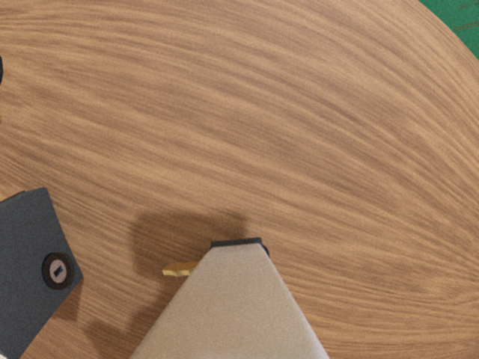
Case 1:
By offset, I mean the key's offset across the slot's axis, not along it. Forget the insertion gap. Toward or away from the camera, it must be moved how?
Toward the camera
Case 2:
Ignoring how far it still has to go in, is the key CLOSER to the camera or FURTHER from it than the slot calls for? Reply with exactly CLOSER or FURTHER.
FURTHER
